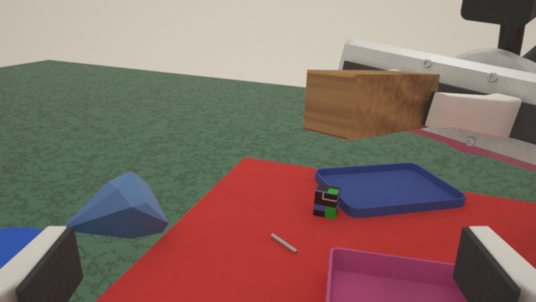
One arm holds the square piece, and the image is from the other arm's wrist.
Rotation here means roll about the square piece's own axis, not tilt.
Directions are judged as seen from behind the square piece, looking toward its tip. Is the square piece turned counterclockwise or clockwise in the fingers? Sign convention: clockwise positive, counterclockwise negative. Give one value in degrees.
8
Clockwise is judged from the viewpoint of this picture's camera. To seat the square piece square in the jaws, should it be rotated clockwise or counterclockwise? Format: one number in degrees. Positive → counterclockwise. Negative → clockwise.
-8
